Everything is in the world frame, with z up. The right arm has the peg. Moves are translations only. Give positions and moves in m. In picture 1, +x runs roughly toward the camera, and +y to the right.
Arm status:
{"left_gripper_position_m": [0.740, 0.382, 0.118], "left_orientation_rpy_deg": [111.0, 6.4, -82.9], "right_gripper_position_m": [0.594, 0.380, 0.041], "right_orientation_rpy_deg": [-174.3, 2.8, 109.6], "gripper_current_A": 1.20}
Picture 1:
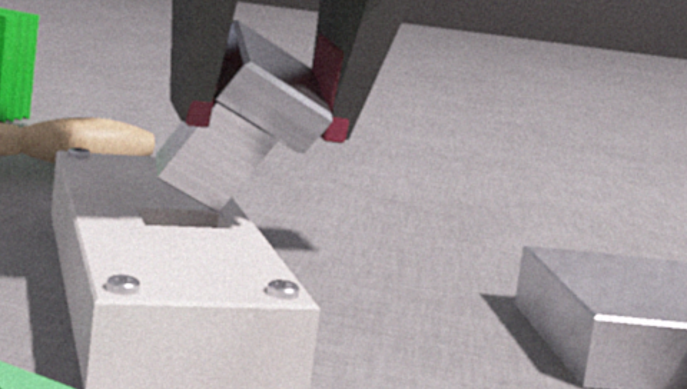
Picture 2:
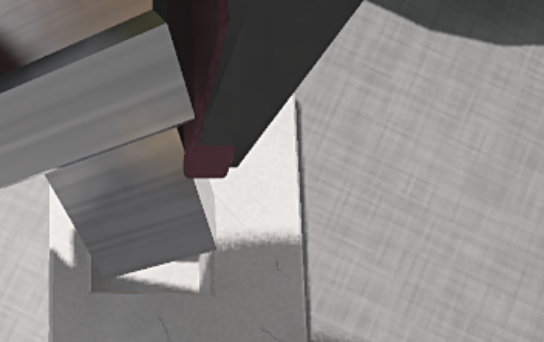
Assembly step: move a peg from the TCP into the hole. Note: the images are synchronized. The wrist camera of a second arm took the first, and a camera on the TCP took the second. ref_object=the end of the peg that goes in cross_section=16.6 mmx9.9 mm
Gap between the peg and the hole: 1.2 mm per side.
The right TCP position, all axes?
[0.594, 0.380, 0.041]

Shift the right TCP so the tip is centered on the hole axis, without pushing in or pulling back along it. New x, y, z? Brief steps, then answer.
Now at [0.594, 0.380, 0.041]
Move by [0.002, 0.001, 0.000]
x: 0.594 + 0.002 = 0.596
y: 0.380 + 0.001 = 0.381
z: 0.041 + 0.000 = 0.041
Answer: [0.596, 0.381, 0.041]

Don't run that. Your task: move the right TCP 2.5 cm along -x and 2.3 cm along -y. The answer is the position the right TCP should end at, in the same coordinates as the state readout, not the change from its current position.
[0.569, 0.357, 0.041]
